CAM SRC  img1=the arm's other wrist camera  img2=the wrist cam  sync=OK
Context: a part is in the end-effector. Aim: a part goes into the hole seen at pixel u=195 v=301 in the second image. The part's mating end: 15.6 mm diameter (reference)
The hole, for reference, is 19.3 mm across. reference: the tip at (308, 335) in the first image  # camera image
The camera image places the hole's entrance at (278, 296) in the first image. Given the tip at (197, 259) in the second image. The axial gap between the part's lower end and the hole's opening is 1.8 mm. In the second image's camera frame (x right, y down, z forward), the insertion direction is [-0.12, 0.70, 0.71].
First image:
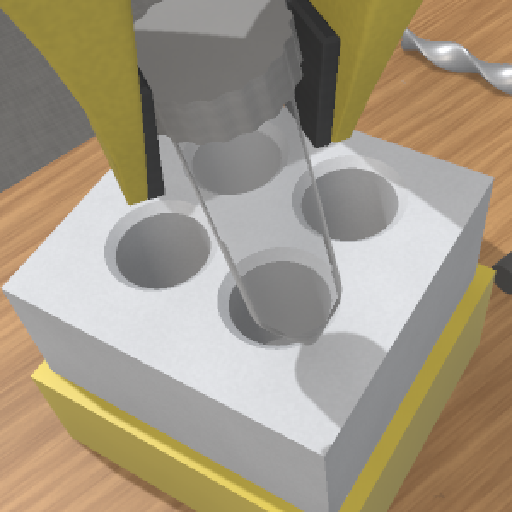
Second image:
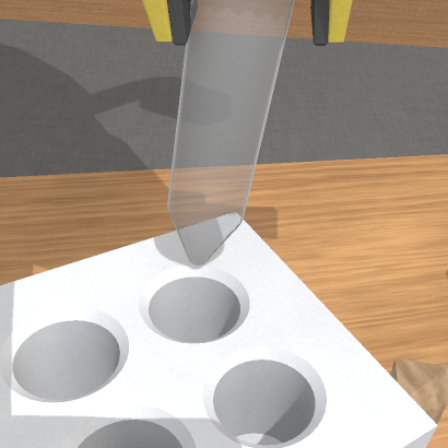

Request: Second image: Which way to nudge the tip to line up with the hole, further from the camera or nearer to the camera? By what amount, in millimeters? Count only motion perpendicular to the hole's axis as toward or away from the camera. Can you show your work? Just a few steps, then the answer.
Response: The second image: tip at (197, 259), hole at (195, 301)
The first image: tip at (308, 335), hole at (278, 296)
Let g be the gap along the axis, d the offset away from the second image's camera, and s the offset to the right in the second image
s ≈ 0.5 mm
In the second image it looks 9.5 mm out along the axis: 0.7 g + 0.72 d = 9.5
In the first image it looks -7.6 mm out along the axis: 0.58 g - 0.74 d - 0.34 s = -7.6
Solving: g = 1.8 mm, d = 11.4 mm
Answer: nearer, 11.4 mm

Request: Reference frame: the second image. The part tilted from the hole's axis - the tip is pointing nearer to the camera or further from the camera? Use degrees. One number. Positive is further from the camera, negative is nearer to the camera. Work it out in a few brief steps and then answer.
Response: If it were straight, the part would be seen about 48° from end-on
It's seen about 47° from end-on
Its back end leans 48 - 47 = 1° nearer to the camera, so its tip points further from the camera
Answer: 1

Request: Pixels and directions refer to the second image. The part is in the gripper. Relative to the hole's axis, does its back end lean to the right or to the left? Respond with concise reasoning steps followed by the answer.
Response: Tip at (197, 259)
50 mm back along its center line: (236, 36)
If it were straight, that would be at (196, 28)
The difference has a component of 39.9 px to the right
At about 6.23 px/mm, that's 39.9 / 6.23 = 6.4 mm
Its back end leans asin(6.4 / 50) = 7° that way, so its tip points to the left
Answer: right

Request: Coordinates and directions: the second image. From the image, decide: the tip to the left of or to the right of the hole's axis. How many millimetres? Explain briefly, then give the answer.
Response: Tip at (197, 259), hole at (195, 301)
Gap along the axis ≈ 1.8 mm
Pushed straight in, it lands at (197, 265)
Its miss has a component of 2.5 px to the right
Scale that way ≈ 4.66 px/mm
Offset = 2.5 / 4.66 = 0.5 mm
Answer: right, 0.5 mm
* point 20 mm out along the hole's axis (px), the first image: (269, 226)
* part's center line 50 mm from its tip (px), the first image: (240, 141)
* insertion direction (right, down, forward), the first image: [0.12, 0.56, 0.82]
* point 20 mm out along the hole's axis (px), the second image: (194, 227)
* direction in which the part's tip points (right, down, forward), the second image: [-0.25, 0.68, 0.69]
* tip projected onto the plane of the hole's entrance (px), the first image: (309, 341)

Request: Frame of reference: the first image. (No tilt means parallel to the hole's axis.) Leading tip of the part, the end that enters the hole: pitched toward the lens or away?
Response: Away

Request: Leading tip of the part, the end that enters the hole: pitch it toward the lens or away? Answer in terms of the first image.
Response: Toward the lens

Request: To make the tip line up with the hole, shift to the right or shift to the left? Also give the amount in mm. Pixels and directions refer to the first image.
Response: left, 4.5 mm

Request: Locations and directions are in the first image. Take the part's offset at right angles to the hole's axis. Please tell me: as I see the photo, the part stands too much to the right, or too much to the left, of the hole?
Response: Too much to the right
